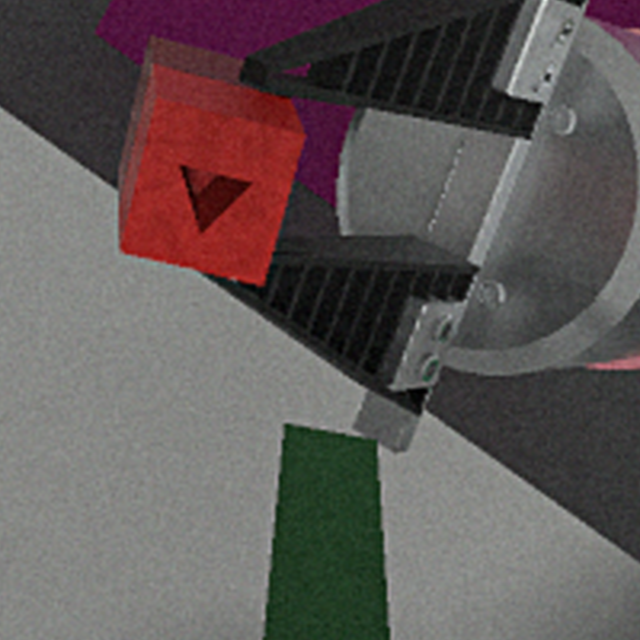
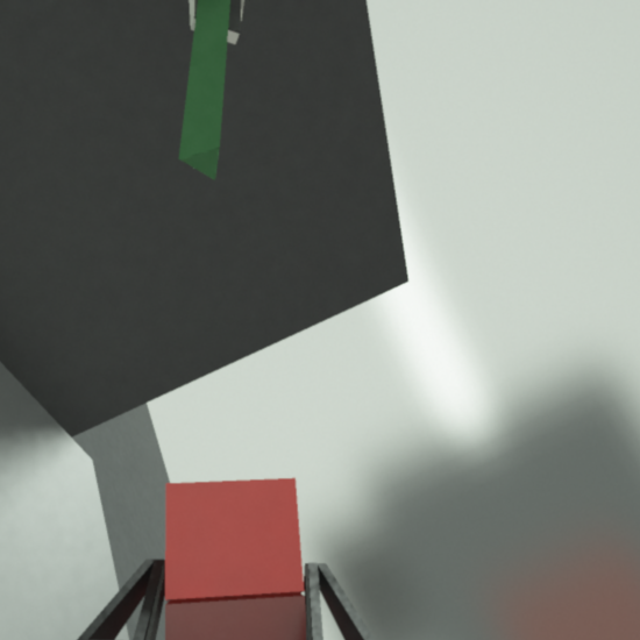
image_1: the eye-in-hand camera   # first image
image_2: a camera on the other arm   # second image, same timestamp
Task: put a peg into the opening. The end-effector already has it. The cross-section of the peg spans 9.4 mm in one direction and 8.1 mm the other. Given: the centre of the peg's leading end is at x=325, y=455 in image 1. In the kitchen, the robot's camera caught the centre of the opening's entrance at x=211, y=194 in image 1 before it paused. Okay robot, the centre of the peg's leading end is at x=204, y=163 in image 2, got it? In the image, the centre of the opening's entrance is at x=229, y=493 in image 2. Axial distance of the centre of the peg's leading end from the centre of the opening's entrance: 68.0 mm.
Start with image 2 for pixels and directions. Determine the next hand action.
Tilt the peg's rear end 4° left and 9° to the near side, pivoting on its tip. Roll it 5° clockwise, as seen from its rear end. Move the peg 3.1 mm right and 8.7 mm to the far side. Then push it straight in.
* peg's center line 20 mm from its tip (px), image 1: x=323, y=532
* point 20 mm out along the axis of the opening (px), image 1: x=220, y=244
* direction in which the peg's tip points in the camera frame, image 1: [0.01, -0.38, 0.92]
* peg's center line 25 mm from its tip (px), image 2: x=211, y=89
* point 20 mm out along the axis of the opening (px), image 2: x=226, y=390
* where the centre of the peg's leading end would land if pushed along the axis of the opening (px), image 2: x=211, y=483
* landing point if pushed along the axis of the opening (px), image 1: x=266, y=232
